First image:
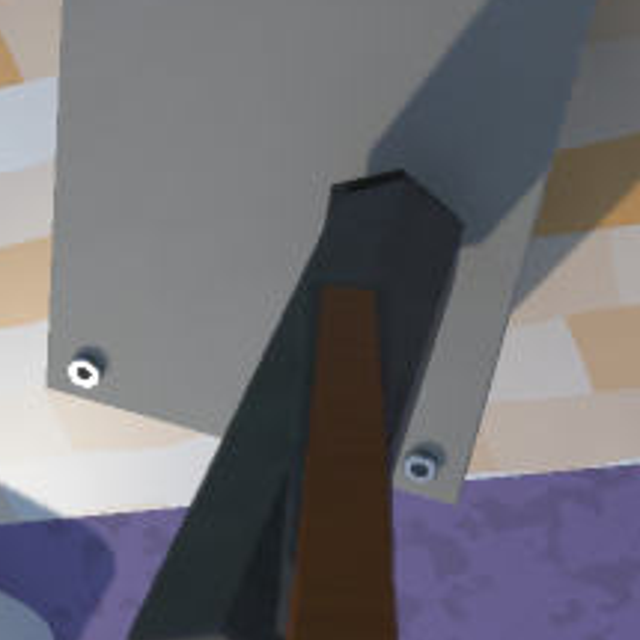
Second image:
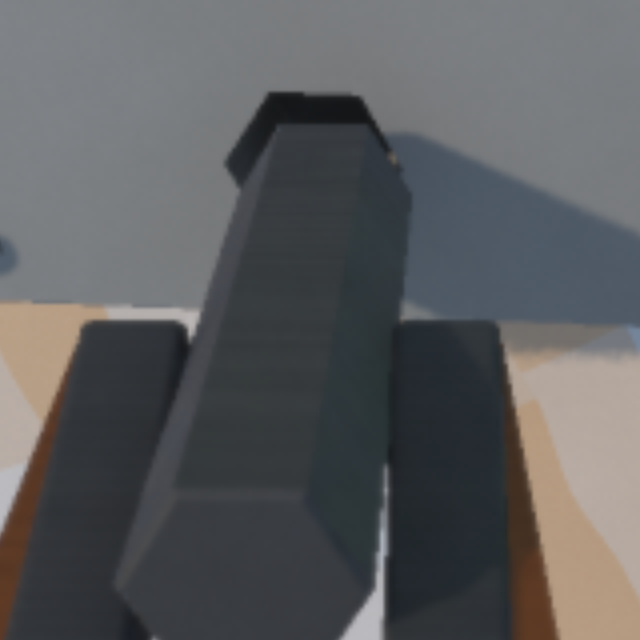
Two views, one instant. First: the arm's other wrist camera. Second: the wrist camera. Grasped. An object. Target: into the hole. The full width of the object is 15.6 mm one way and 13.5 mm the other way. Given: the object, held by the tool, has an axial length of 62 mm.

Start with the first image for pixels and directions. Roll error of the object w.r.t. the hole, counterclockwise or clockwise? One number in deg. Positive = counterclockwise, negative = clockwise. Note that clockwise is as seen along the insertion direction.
2
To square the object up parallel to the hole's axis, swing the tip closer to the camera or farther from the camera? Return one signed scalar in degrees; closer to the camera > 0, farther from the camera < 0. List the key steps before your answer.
If it were straight, the object would be seen about 34° from end-on
It's seen about 34° from end-on
Its back end leans 34 - 34 = 0°
So: 0
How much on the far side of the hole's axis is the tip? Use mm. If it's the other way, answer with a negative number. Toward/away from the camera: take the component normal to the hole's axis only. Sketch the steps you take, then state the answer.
The first image: tip at (398, 237), hole at (388, 232)
The second image: tip at (325, 192), hole at (313, 166)
Let g be the gap along the axis, d the offset away from the first image's camera, and s the offset to the right in the first image
s ≈ 1.2 mm
In the first image it looks 0.2 mm out along the axis: 0.55 g + 0.83 d - 0.01 s = 0.2
In the second image it looks 1.5 mm across the axis (right is positive): -1.0 d = 1.5
Solving: g = 2.6 mm, d = -1.5 mm
So: -1.5
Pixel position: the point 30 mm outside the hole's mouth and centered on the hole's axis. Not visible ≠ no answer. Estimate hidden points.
(318, 399)
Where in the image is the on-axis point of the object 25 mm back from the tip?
(341, 380)
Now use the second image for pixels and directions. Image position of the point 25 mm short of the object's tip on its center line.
(300, 315)
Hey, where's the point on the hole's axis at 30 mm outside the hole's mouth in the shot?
(286, 311)
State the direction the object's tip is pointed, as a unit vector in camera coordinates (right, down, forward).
[0.02, -0.38, 0.92]
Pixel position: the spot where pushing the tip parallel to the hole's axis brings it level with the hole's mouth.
(327, 181)
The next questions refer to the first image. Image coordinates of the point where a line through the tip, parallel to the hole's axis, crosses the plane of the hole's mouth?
(403, 225)
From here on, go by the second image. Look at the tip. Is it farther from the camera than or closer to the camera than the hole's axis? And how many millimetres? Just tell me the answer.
1.2 mm farther
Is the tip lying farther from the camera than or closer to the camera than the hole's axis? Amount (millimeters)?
1.2 mm farther
